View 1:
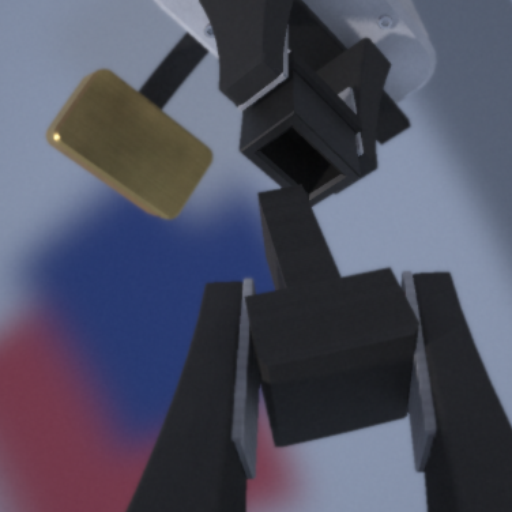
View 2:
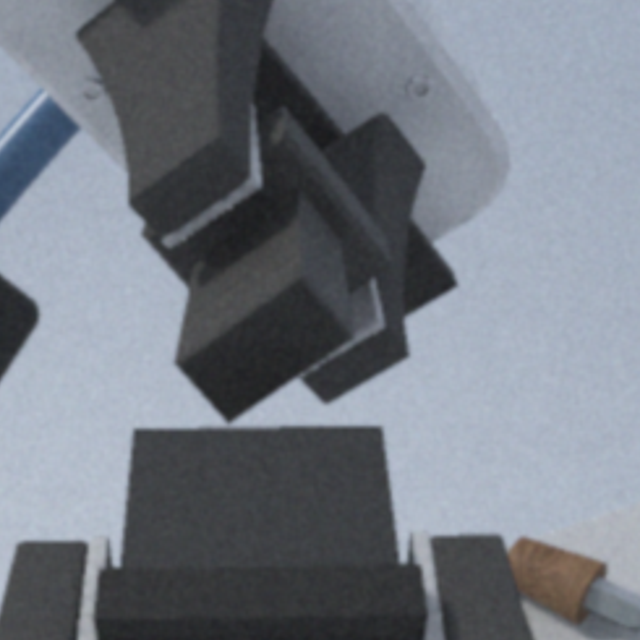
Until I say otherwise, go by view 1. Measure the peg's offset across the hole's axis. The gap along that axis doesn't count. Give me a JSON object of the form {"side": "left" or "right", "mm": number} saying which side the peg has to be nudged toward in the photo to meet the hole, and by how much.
{"side": "right", "mm": 4.2}
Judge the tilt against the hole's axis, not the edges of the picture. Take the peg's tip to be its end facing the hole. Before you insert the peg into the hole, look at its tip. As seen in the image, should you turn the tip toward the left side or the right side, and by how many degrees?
The right side, 12 degrees
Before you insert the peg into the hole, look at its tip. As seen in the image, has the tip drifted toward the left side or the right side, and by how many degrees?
The left side, 12 degrees
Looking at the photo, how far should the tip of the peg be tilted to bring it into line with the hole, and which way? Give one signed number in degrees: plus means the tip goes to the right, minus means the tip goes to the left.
12°
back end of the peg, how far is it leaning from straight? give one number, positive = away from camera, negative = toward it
-8°
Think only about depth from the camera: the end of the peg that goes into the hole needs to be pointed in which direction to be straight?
Toward the camera
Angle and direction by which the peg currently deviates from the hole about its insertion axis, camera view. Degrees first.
37° clockwise
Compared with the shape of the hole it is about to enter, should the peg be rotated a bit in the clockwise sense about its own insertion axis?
No
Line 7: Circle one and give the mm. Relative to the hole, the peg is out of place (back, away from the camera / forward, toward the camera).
Back, away from the camera, 4.4 mm
